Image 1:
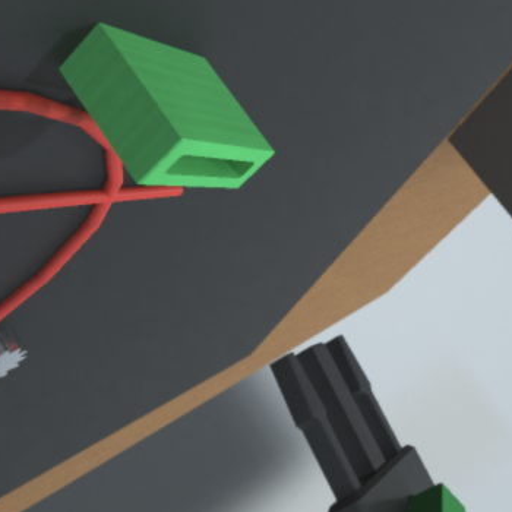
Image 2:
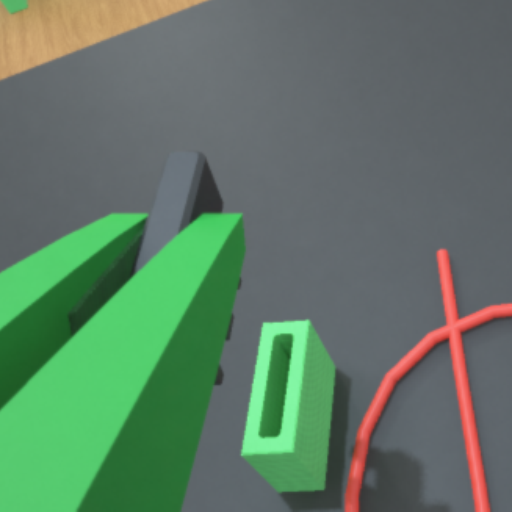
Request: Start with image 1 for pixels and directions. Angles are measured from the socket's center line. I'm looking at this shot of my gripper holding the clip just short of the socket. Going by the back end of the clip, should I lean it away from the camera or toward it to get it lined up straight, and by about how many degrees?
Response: Toward the camera, 2°
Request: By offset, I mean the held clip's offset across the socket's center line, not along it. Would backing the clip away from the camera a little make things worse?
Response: No
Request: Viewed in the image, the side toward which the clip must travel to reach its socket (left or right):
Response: Right
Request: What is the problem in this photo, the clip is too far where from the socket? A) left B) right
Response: A
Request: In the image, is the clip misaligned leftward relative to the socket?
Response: Yes
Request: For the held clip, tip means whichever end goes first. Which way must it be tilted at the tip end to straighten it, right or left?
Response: left
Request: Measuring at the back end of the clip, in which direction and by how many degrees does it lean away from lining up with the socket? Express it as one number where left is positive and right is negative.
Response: +8°
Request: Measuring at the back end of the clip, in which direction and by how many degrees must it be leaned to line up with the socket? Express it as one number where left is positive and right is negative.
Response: -8°
